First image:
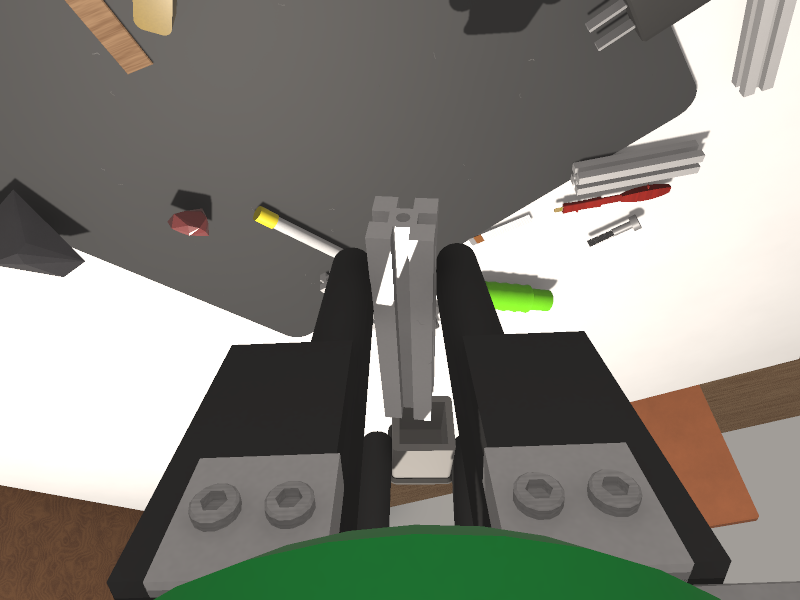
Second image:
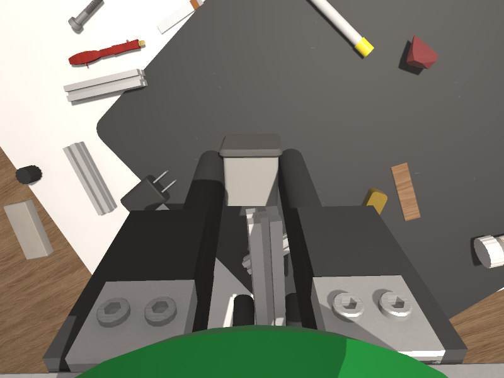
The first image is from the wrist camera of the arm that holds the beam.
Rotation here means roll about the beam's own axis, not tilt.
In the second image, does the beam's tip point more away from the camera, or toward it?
toward

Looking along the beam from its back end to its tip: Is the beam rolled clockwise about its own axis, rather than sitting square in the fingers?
yes

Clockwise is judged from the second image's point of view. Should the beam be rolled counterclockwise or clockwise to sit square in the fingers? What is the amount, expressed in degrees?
8° clockwise

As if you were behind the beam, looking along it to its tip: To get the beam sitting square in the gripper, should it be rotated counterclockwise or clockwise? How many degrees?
8° counterclockwise
